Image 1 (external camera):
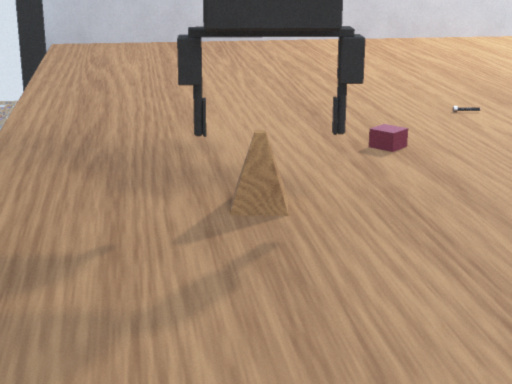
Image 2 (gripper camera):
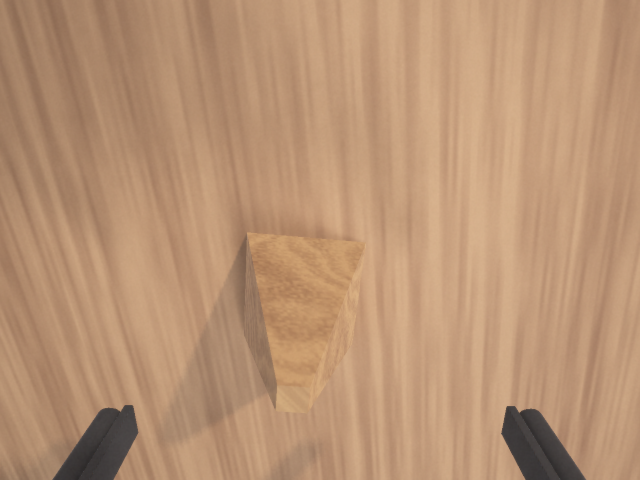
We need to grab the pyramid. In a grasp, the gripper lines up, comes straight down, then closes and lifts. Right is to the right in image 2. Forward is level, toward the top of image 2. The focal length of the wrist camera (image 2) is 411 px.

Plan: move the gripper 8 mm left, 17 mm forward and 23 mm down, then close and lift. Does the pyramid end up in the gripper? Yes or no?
Yes
